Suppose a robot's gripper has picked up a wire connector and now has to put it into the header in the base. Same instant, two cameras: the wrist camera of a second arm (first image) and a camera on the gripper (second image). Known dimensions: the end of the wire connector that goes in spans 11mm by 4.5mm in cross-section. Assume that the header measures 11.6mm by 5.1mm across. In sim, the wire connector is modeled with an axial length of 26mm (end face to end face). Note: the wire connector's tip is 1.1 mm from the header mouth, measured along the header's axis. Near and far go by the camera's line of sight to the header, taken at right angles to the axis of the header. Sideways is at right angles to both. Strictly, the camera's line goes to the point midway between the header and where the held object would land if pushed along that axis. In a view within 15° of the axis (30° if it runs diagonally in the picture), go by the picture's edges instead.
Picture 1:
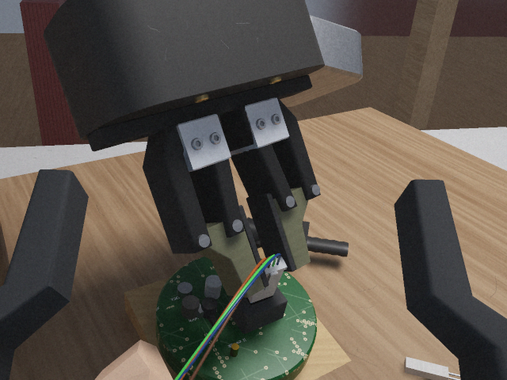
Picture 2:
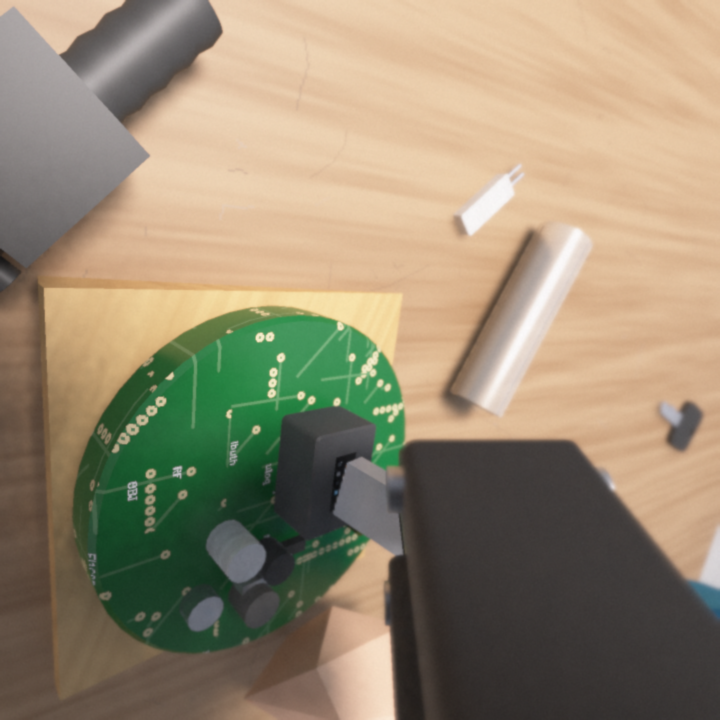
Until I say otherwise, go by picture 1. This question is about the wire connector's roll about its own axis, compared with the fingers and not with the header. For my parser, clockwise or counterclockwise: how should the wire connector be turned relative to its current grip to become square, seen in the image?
counterclockwise
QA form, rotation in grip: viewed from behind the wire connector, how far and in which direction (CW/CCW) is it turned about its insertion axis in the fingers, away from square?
13° CW
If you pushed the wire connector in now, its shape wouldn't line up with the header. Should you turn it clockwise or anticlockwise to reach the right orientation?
Turn it anticlockwise.
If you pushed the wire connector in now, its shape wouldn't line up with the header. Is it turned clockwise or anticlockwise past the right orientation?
It's turned clockwise past it.
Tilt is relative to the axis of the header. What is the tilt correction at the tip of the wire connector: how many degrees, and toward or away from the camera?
14° toward the camera
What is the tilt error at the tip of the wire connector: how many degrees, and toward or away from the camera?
14° away from the camera
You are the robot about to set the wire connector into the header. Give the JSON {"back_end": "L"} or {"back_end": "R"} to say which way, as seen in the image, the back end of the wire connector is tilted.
{"back_end": "R"}
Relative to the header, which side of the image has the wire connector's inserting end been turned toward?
Left
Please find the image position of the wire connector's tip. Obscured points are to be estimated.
(259, 295)
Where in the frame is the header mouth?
(259, 296)
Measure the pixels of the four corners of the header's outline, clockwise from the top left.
(244, 296), (267, 288), (273, 296), (250, 305)
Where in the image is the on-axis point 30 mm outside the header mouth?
(271, 247)
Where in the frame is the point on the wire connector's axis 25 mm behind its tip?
(270, 267)
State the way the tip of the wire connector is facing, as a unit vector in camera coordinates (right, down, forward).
[-0.15, 0.61, 0.78]
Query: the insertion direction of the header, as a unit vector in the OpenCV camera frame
[-0.14, 0.78, 0.60]
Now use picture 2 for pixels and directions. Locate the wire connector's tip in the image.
(346, 484)
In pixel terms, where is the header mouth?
(342, 482)
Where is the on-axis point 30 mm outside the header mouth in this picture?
(471, 571)
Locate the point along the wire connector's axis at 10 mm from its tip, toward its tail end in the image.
(389, 511)
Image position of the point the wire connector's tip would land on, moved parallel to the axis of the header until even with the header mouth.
(342, 481)
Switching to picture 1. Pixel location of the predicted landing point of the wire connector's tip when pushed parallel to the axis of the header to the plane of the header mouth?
(259, 296)
